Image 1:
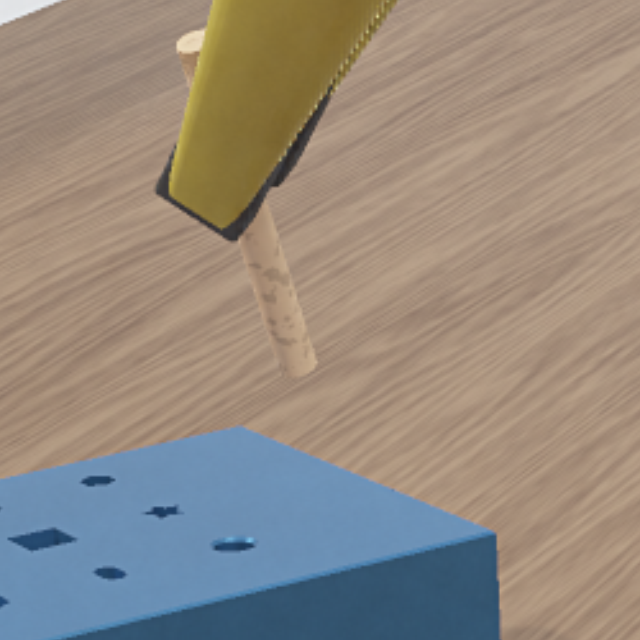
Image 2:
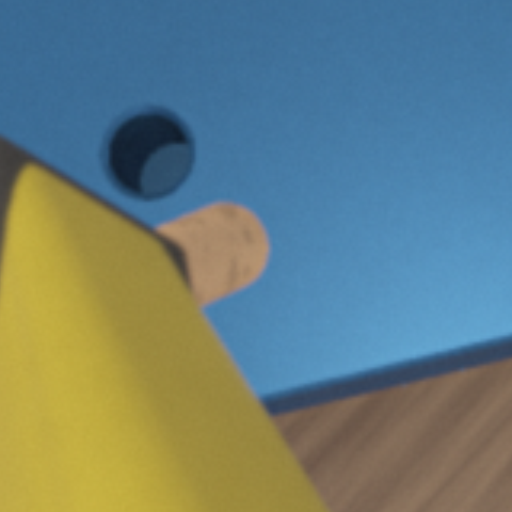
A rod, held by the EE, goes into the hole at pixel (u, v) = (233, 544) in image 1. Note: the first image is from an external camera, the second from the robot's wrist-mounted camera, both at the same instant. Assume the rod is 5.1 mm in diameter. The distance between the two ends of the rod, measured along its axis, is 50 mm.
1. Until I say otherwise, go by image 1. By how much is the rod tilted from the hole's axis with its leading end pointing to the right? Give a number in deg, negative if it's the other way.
12
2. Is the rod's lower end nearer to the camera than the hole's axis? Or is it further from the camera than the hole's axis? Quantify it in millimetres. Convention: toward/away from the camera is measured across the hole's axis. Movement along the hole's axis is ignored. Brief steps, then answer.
Leading end at (298, 366), hole at (233, 544)
Gap along the axis ≈ 25.9 mm
Pushed straight in, it lands at (308, 553)
Its miss has a component of 13.9 px nearer to the camera
Scale that way ≈ 2.27 px/mm
Offset = 13.9 / 2.27 = 6.1 mm
So: Nearer, 6.1 mm
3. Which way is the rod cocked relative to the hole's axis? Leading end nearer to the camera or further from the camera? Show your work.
If it were straight, the rod would be seen about 75° from end-on
It's seen about 57° from end-on
Its tail end leans 75 - 57 = 18° nearer to the camera, so its leading end points further from the camera
So: Further
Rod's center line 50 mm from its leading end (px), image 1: (196, 44)
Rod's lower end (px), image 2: (227, 246)
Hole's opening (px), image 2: (147, 152)
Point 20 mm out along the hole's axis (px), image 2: (106, 115)
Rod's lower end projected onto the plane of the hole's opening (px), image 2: (263, 277)
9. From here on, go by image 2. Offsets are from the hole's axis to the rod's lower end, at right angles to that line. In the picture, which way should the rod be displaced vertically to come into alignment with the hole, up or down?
Up
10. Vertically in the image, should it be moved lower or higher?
Higher
